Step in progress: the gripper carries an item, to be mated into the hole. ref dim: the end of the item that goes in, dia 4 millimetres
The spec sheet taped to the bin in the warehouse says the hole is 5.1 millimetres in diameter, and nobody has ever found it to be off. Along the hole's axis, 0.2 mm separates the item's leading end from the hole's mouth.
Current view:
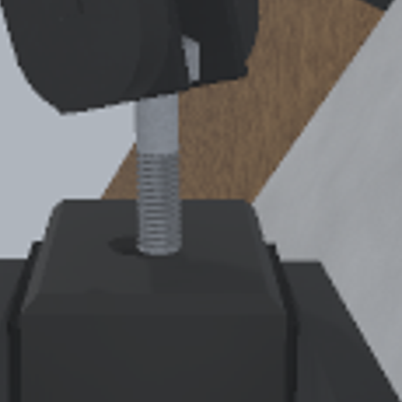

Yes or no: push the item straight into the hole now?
No. Shift the item 1.4 mm to the left and 1.8 mm further from the camera. Then push it straight in.
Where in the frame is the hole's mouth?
(144, 245)
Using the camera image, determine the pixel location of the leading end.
(159, 248)
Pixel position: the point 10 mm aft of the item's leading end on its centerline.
(157, 141)
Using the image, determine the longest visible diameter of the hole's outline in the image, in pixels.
55 px
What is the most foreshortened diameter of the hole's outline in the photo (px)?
16 px
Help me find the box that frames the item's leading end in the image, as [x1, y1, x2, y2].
[137, 242, 181, 255]
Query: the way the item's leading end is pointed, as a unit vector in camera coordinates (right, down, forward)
[0.01, 0.98, 0.21]
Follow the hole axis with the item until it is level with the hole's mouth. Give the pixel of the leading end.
(159, 250)
